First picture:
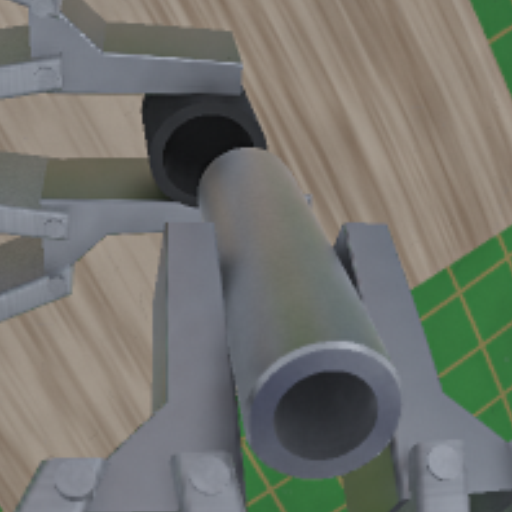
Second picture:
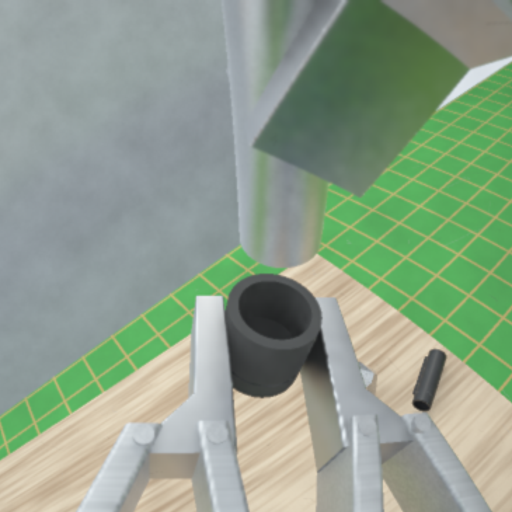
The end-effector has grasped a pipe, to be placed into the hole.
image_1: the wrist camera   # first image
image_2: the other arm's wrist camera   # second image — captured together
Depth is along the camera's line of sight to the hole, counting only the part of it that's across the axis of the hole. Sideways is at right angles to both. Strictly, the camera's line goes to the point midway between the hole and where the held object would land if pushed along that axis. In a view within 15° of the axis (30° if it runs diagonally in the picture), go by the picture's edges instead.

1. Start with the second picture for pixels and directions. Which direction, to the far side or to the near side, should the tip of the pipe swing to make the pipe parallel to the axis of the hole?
Near side
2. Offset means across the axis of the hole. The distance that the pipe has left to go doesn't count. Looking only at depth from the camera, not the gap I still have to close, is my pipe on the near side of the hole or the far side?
It's on the far side.
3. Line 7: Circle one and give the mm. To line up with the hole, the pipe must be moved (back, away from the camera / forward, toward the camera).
Forward, toward the camera, 3.1 mm
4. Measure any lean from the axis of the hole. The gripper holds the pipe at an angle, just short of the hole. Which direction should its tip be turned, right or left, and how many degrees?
Left, 8 degrees
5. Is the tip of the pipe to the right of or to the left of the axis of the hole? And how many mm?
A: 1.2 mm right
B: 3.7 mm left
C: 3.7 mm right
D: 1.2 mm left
B
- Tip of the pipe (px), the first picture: (247, 195)
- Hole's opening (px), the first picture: (208, 157)
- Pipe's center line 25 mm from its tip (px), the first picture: (267, 249)
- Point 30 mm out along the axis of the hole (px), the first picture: (231, 237)
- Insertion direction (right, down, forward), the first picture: [0.03, -0.60, 0.80]
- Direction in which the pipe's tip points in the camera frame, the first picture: [0.09, -0.45, 0.89]
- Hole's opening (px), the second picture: (275, 308)
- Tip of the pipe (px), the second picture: (280, 237)
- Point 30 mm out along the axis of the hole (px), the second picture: (305, 213)
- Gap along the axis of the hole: 19.5 mm
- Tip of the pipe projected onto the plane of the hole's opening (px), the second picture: (264, 295)
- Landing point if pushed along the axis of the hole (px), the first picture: (230, 147)
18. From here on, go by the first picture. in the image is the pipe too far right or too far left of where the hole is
too far right
